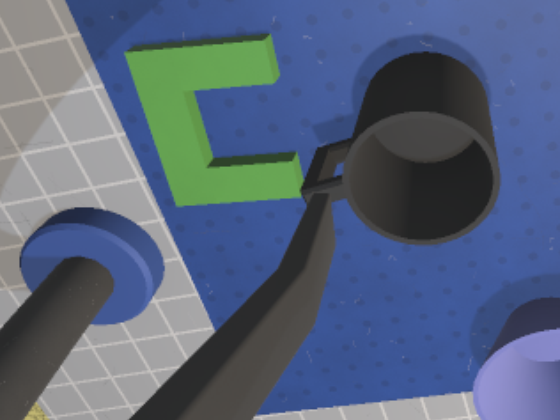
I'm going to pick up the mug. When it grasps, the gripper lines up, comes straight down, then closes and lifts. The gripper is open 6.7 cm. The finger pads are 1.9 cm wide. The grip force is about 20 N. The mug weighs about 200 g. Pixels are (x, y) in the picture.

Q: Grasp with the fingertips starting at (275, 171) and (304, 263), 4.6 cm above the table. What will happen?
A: The fingers miss it, and close on air.
